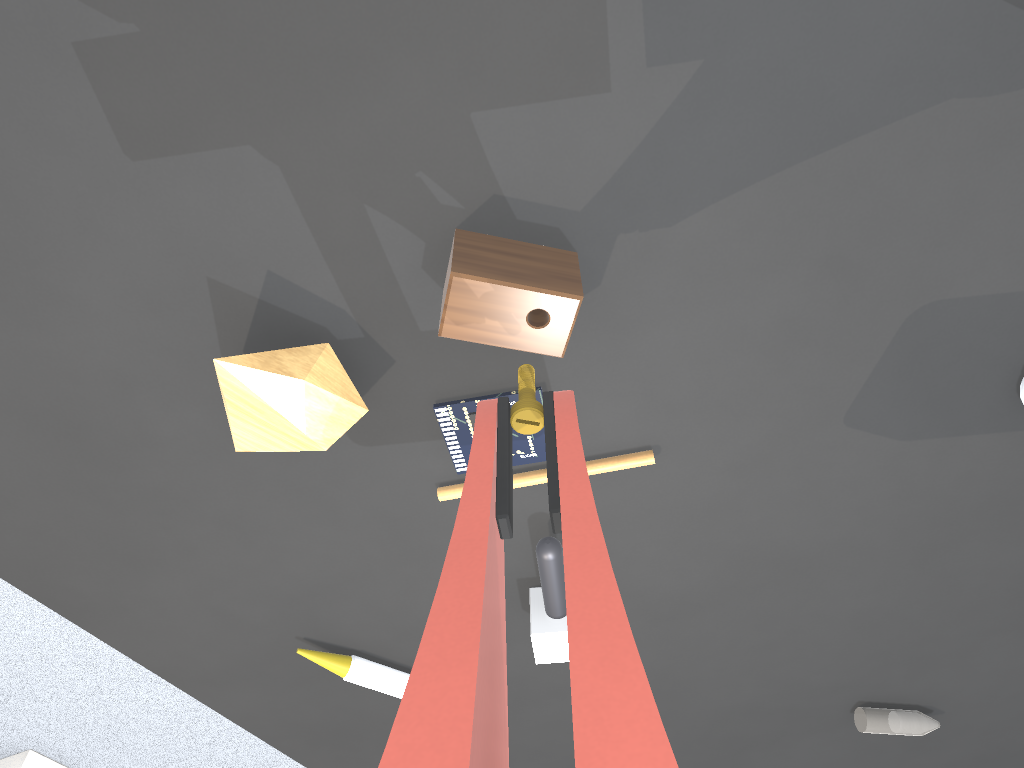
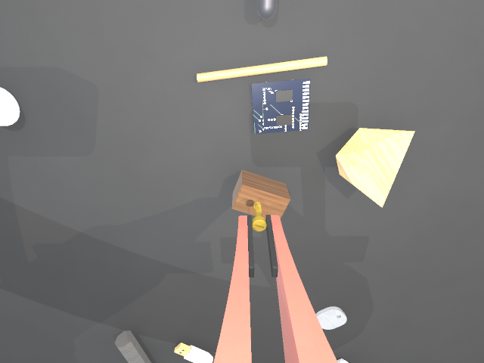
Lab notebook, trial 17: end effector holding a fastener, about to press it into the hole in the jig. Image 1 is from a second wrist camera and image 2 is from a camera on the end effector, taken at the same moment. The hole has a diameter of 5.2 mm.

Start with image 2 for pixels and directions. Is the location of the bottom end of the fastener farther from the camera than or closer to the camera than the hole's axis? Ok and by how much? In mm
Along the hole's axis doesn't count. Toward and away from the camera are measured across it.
6.0 mm closer
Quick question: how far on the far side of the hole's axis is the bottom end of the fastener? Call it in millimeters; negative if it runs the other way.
-6.0
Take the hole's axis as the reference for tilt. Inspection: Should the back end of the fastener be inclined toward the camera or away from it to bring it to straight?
The back end should be inclined 3° toward the camera.
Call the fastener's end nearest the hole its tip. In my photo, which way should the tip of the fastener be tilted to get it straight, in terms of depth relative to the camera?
Away from the camera
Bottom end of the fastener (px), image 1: (526, 370)
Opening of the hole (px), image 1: (538, 318)
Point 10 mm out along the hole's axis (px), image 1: (539, 343)
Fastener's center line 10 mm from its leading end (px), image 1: (527, 396)
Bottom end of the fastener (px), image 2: (257, 204)
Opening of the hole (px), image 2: (250, 203)
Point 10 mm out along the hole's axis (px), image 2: (250, 212)
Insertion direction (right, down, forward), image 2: [0.02, -0.48, 0.88]
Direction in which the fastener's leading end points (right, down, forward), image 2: [0.02, -0.53, 0.85]
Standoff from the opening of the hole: 11.4 mm
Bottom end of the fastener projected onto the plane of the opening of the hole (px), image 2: (256, 194)
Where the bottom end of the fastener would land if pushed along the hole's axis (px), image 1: (525, 341)
